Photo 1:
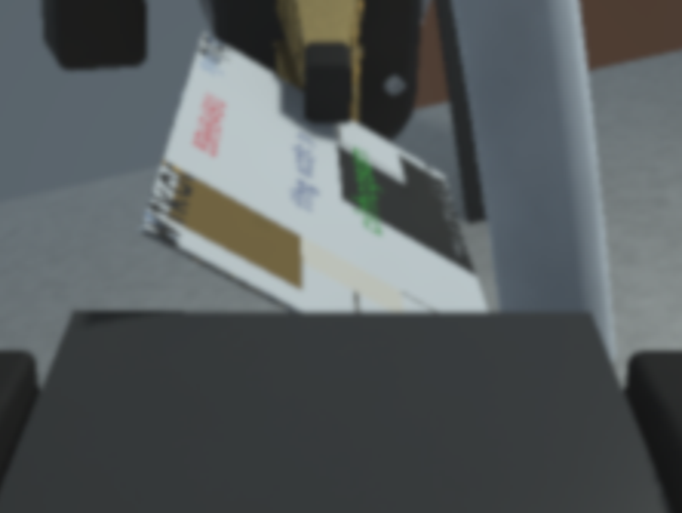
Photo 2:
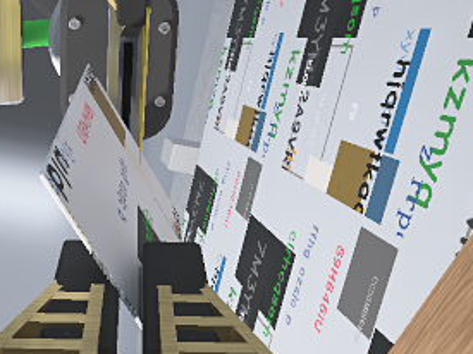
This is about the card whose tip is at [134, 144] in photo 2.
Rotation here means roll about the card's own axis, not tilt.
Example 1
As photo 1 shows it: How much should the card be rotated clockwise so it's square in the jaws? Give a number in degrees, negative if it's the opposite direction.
-31
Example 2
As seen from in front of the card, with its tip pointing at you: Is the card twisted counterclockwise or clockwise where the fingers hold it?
Clockwise
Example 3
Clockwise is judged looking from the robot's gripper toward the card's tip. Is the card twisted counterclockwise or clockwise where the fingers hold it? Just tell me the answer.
Counterclockwise
